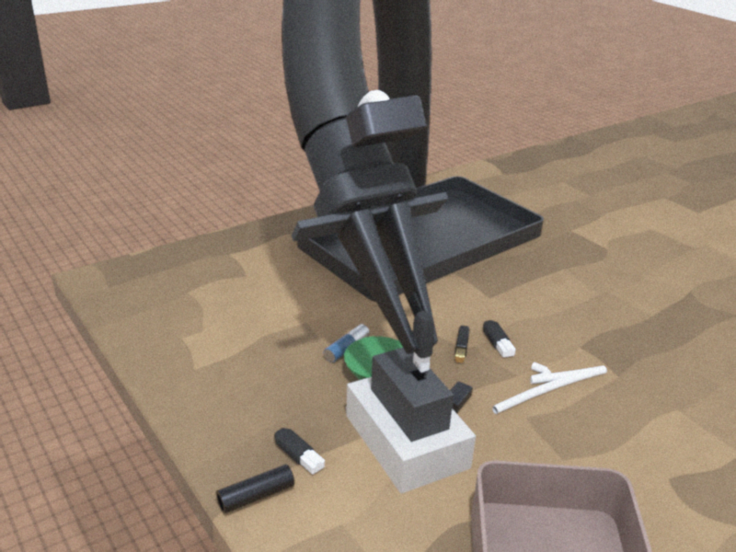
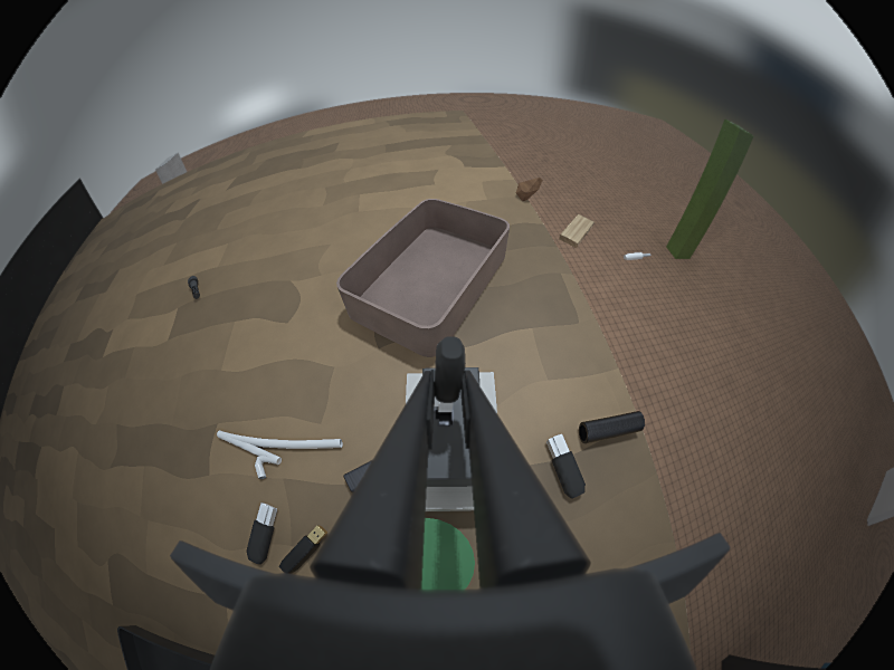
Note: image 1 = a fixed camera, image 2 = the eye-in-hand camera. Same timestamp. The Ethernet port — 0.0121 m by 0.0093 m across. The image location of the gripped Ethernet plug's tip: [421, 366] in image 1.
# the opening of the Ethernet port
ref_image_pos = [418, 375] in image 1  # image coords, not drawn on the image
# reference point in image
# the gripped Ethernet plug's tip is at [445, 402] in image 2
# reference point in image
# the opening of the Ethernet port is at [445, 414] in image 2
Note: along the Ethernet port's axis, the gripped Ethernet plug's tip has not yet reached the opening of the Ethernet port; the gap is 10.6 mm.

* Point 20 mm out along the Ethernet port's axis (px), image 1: [419, 353]
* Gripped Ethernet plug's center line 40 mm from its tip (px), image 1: [423, 324]
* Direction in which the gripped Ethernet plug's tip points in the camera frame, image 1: [0.00, 0.79, 0.61]
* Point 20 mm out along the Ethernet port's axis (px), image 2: [445, 400]
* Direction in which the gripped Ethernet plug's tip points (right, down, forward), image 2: [-0.06, 0.62, 0.78]
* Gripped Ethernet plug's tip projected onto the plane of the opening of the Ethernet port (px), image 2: [445, 409]
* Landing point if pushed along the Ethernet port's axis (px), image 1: [420, 377]
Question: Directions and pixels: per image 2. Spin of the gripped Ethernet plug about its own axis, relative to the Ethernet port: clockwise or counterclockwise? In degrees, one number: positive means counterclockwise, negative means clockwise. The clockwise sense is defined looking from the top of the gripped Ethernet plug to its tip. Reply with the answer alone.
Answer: 0.0
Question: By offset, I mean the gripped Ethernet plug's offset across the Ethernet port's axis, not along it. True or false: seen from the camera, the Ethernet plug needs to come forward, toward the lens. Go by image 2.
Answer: True
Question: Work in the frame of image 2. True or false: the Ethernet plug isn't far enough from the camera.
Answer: False
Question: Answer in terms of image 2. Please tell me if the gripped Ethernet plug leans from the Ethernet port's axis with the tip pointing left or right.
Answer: Left
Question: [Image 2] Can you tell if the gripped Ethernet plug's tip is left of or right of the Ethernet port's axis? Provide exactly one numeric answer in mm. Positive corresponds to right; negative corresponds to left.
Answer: 0.0
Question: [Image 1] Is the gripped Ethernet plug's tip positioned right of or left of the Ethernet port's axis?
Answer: Right
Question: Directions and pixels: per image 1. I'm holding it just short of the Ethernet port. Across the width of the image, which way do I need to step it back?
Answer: To the left.
